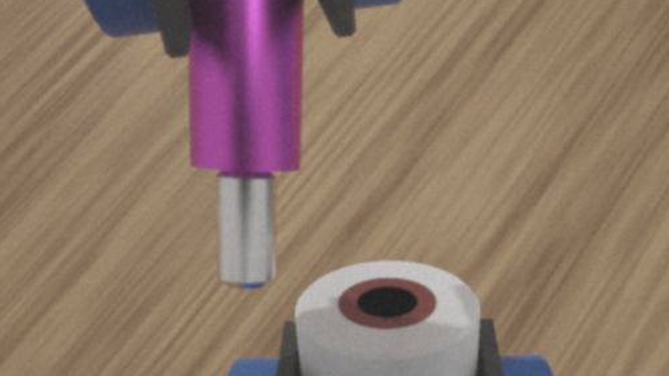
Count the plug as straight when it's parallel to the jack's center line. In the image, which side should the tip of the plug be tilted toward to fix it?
Right
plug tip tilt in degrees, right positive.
-6
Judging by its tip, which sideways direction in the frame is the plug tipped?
Left
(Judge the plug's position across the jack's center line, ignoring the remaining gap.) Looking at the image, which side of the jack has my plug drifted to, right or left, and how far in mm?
Left, 13.6 mm
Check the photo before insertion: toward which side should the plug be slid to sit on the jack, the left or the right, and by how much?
The right, 13.6 mm
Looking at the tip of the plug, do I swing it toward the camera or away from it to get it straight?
Away
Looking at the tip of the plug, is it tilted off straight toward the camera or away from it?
Toward
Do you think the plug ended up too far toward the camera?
Yes
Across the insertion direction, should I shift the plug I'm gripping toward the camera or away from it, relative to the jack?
I should shift it away from the camera.
